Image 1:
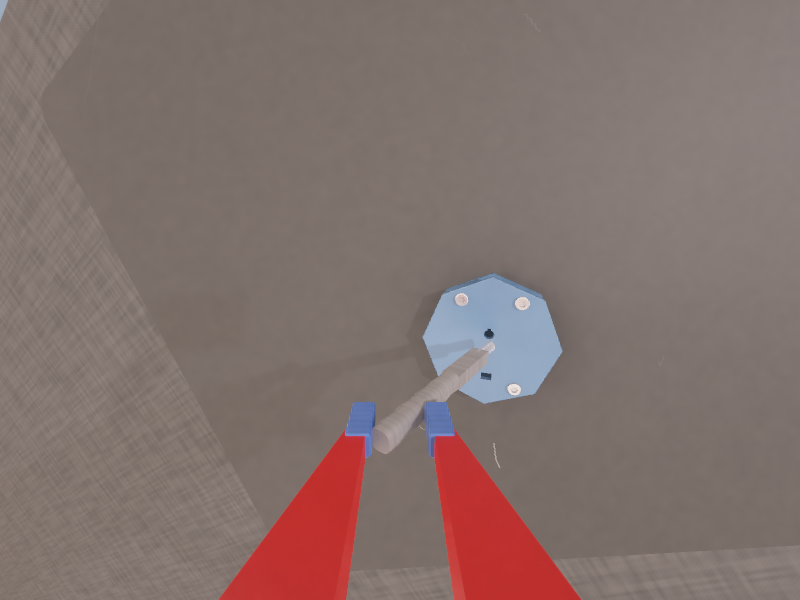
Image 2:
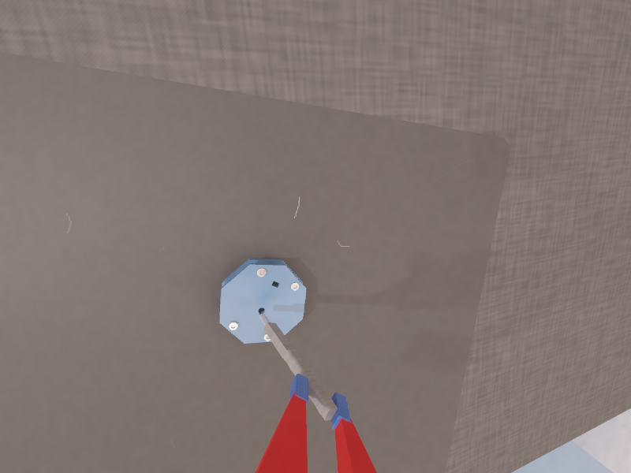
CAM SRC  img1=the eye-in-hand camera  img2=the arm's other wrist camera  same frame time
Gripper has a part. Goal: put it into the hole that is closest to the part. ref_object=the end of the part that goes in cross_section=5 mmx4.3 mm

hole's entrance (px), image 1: (489, 334)
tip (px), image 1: (490, 345)
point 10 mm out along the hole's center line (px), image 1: (488, 341)
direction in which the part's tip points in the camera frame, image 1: [0.60, -0.21, 0.77]
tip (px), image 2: (262, 315)
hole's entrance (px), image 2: (261, 310)
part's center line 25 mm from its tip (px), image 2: (278, 338)
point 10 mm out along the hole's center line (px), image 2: (262, 317)
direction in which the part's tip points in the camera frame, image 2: [-0.56, -0.32, 0.76]
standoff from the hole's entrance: 11.0 mm
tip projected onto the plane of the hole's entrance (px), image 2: (261, 308)
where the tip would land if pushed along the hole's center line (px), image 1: (491, 337)
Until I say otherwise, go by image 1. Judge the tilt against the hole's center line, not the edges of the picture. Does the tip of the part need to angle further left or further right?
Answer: Further left
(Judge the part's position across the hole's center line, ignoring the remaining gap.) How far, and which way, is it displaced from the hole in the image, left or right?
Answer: 1.2 mm right
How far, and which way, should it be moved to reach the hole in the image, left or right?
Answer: 1.2 mm left
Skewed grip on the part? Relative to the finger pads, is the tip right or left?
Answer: right
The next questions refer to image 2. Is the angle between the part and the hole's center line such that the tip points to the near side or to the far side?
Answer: near side
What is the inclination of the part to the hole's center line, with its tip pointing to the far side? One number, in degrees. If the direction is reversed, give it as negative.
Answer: -11.1
